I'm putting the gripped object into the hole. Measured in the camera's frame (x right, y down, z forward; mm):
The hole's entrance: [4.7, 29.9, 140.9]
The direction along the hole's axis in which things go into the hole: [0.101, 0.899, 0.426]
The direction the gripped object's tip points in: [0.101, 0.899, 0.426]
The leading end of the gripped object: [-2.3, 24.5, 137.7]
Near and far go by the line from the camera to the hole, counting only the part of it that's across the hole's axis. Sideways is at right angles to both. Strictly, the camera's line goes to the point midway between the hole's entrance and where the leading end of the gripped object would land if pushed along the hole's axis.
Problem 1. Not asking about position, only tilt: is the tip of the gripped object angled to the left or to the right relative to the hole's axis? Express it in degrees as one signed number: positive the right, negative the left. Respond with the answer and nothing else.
0
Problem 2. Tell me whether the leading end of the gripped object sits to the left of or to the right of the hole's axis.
left
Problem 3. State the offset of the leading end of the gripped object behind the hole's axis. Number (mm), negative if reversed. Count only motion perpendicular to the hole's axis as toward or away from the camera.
-0.2
